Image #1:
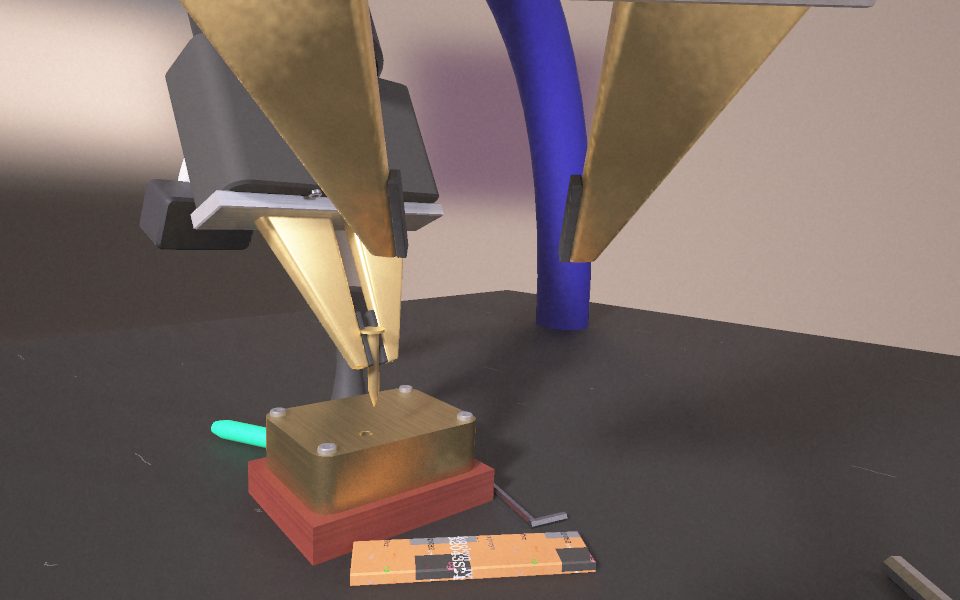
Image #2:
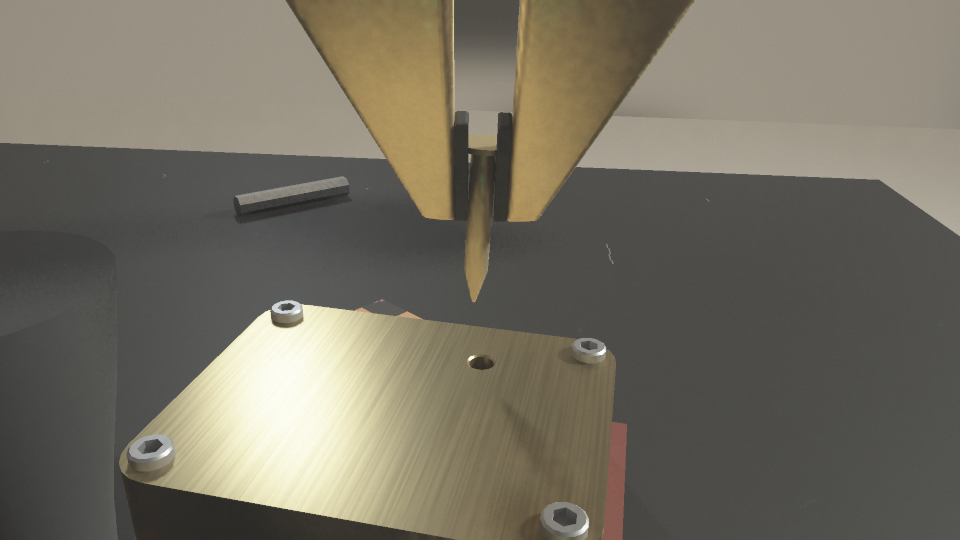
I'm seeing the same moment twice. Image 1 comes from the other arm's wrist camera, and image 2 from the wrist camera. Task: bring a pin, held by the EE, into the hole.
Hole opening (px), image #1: (365, 433)
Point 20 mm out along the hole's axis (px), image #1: (366, 384)
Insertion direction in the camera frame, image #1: [-0.04, 0.99, 0.14]
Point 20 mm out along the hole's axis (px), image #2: (484, 267)
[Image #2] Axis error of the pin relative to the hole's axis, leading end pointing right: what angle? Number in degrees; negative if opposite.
-2
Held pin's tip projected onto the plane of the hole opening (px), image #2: (472, 353)
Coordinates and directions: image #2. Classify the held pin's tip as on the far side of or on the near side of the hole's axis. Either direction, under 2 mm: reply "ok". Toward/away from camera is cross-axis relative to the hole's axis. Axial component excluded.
Far side
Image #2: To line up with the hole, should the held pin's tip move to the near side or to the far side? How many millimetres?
3 mm to the near side
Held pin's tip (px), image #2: (473, 301)
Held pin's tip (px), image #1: (374, 406)
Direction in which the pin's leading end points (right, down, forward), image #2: [-0.06, 0.90, 0.43]
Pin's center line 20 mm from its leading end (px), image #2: (480, 201)
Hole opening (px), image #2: (481, 362)
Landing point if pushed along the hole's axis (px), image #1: (373, 434)
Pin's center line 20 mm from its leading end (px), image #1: (373, 356)
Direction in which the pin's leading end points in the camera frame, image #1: [-0.01, 0.99, 0.16]
